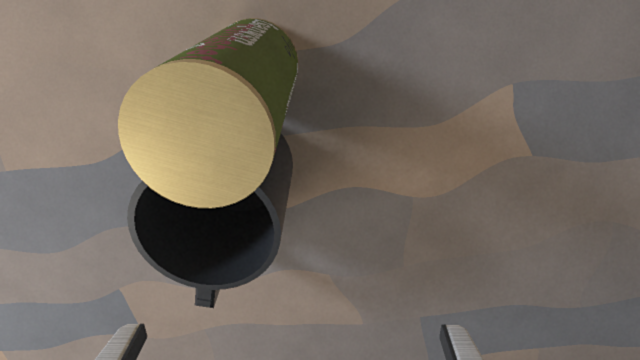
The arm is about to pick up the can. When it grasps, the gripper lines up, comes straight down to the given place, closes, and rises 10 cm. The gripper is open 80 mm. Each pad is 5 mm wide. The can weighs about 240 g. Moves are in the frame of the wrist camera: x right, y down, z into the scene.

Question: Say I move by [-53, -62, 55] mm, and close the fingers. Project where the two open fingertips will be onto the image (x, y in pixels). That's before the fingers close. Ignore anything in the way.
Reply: [71, 127] and [268, 126]

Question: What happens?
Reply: A finger hits the can on the way in.

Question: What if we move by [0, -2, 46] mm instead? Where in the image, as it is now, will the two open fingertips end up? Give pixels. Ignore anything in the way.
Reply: [196, 280] and [404, 280]

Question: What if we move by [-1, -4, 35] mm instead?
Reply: [185, 283] and [409, 283]

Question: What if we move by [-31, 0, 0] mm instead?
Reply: [33, 329] and [325, 330]

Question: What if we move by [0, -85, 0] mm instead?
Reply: [146, 18] and [440, 15]
